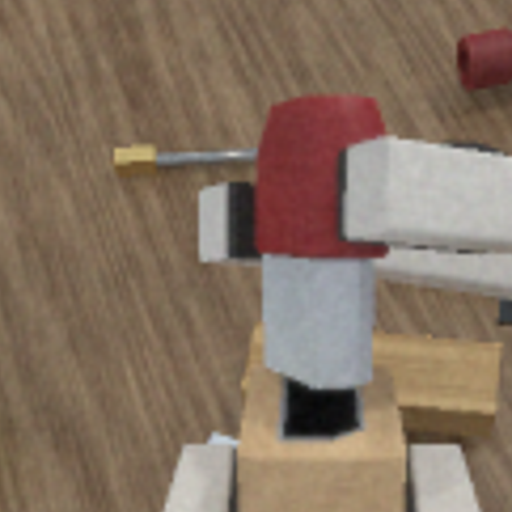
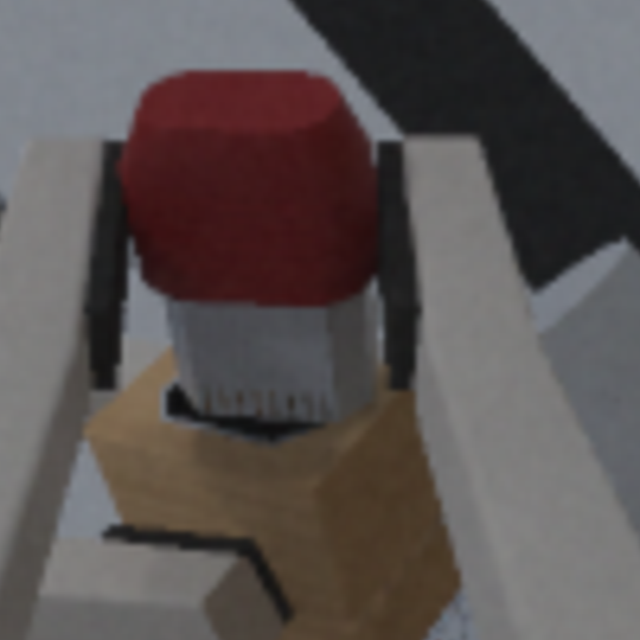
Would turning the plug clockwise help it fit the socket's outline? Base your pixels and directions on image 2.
Yes.
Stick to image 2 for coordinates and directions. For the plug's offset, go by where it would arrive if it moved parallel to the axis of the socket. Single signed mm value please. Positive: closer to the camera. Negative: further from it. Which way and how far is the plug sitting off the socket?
3.5
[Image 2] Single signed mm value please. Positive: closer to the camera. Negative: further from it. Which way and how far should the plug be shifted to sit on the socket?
-3.5
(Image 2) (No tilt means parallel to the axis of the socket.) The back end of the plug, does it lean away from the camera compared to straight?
No
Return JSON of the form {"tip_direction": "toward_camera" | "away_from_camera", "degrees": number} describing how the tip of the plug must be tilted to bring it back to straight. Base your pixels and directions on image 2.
{"tip_direction": "toward_camera", "degrees": 9.0}
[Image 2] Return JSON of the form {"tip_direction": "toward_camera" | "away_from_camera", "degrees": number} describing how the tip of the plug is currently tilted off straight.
{"tip_direction": "away_from_camera", "degrees": 9.0}
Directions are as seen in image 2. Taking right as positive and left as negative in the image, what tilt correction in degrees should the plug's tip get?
7.6°
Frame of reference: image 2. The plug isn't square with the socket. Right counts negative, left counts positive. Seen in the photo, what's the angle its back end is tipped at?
-7.6°
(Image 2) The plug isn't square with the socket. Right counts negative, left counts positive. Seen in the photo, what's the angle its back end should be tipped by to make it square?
7.6°
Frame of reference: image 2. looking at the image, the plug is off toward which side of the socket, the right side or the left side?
the right side
